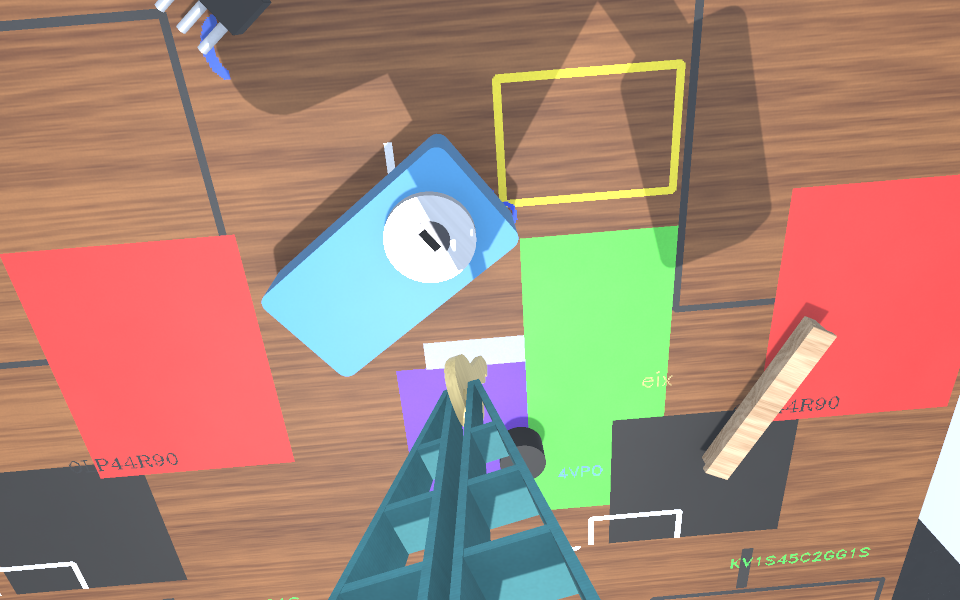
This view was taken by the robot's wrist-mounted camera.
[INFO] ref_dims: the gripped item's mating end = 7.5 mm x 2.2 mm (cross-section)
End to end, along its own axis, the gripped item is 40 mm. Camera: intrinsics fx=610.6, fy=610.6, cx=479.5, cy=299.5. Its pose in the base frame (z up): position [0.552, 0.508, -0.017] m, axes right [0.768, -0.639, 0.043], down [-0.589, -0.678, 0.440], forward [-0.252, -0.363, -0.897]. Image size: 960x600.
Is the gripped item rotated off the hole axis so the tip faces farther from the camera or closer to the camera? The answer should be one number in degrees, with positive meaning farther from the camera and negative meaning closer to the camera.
17.7

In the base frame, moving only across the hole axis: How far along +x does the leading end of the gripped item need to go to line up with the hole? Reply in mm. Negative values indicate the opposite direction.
10.7

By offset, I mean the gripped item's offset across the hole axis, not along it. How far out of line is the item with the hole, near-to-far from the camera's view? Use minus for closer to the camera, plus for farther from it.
+37.1 mm

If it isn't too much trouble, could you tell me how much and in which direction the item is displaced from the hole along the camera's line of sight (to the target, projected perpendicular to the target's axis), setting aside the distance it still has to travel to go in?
37.1 mm away from the camera

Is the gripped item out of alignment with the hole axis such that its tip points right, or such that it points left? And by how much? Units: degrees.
12.7 degrees right

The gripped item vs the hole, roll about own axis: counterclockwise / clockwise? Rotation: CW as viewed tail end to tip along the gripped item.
Clockwise

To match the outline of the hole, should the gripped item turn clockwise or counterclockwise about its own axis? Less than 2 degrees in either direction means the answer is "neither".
Counterclockwise

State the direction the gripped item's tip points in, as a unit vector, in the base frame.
[-0.02, -0.37, -0.93]

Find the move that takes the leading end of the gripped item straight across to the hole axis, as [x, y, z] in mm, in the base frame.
[10.7, 39.3, 0.0]

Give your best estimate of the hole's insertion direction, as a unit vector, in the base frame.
[0.00, 0.00, -1.00]

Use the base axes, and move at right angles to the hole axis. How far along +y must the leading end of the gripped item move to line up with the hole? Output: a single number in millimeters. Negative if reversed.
39.3

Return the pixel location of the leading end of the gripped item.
(483, 364)

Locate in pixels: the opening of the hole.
(429, 240)

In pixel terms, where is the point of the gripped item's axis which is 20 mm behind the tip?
(471, 381)

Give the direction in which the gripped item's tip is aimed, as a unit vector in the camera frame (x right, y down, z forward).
[0.18, -0.15, 0.97]

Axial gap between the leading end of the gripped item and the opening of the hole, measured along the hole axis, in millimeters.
18.3 mm

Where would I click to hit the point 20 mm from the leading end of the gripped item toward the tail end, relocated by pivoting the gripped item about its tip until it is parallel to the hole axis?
(486, 400)

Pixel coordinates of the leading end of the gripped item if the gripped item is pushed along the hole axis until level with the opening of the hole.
(480, 337)
